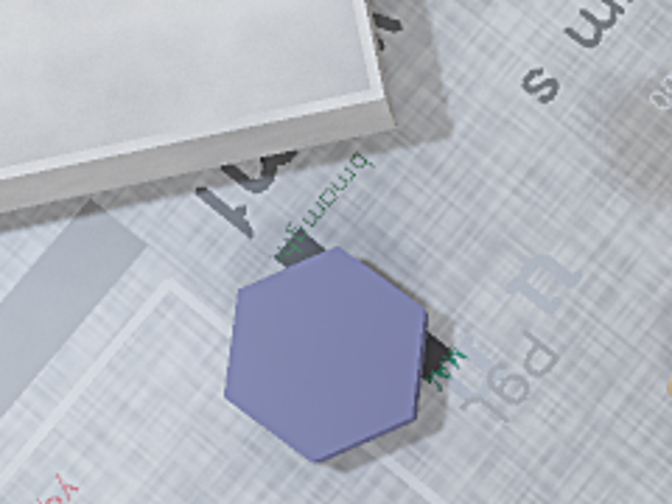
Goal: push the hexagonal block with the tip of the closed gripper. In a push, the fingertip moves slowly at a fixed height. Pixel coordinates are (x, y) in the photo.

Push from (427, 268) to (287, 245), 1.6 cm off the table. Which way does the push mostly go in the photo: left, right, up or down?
left

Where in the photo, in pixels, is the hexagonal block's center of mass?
(328, 355)

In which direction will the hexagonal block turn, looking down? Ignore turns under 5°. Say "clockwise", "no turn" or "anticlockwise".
anticlockwise
